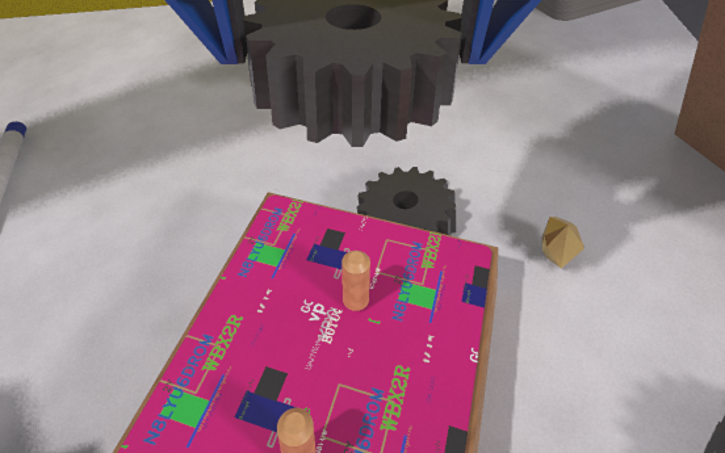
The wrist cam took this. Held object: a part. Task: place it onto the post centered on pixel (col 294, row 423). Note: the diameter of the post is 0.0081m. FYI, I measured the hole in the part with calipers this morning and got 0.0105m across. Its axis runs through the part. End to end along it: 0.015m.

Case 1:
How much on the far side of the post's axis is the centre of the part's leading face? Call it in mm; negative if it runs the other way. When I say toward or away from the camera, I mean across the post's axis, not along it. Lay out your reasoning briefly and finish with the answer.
Leading end at (352, 82), post at (294, 423)
Gap along the axis ≈ 66.5 mm
Pushed straight on, it lands at (352, 281)
Its miss has a component of 135.4 px farther from the camera
Scale that way ≈ 3.86 px/mm
Offset = 135.4 / 3.86 = 35.1 mm
So: 35.1
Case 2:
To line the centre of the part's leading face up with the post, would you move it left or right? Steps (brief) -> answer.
Leading end at (352, 82), post at (294, 423)
Gap along the axis ≈ 66.5 mm
Pushed straight on, it lands at (352, 281)
Its miss has a component of 64.3 px right
Scale that way ≈ 4.06 px/mm
Offset = 64.3 / 4.06 = 15.8 mm
So: left
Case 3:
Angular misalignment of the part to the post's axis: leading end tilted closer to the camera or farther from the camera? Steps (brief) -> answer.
Leading end at (352, 82)
10 mm back along its center line: (353, 38)
If it were straight, that would be at (352, 39)
The difference has a component of 0.8 px farther from the camera
At about 2.71 px/mm, that's 0.8 / 2.71 = 0.3 mm
Its back end leans asin(0.3 / 10) = 2° that way, so its leading end points closer to the camera
So: closer
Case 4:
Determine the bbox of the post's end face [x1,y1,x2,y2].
[284, 412, 305, 434]
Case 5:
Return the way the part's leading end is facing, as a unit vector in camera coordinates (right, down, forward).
[-0.01, 0.82, 0.57]
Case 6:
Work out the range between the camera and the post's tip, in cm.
14.2 cm
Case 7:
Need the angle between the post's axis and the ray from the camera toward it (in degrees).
23
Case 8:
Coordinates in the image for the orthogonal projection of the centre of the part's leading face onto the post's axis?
(267, 222)
